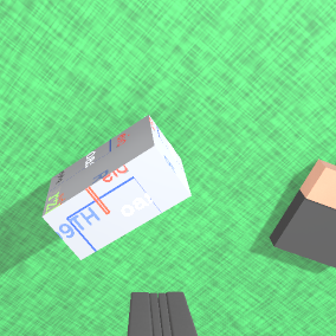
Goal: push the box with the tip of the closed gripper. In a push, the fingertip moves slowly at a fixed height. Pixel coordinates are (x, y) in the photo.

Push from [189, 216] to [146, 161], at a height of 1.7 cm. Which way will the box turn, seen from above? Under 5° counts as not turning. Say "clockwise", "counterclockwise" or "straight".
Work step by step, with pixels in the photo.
In the photo, it goes mostly up.
The center of mass is at [115, 186]. Projected to the push's height, it's at [115, 179].
The push's line passes right of the center of mass.
Pushing up, right of the center of mass, turns it counterclockwise.
Answer: counterclockwise
